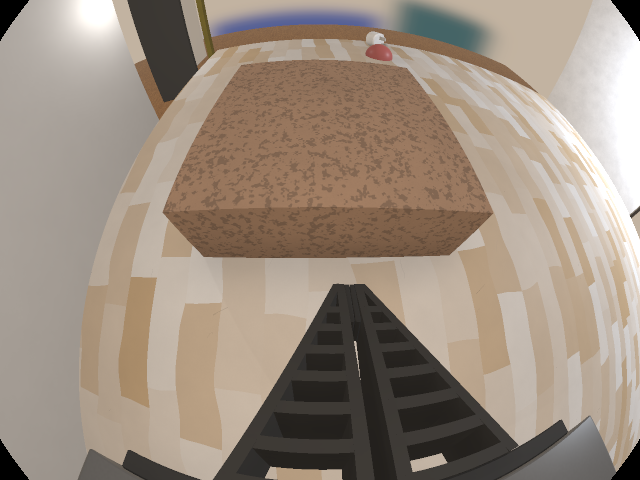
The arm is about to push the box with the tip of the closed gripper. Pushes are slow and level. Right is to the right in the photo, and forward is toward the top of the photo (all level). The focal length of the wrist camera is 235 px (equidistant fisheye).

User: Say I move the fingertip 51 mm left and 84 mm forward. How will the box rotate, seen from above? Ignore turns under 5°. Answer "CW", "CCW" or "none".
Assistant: CW

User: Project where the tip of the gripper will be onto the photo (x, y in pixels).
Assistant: (260, 163)

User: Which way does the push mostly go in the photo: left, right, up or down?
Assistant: up

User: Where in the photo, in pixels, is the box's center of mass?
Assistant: (327, 130)

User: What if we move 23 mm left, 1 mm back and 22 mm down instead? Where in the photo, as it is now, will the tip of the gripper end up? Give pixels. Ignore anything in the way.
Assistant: (300, 305)

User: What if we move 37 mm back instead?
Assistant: (350, 374)
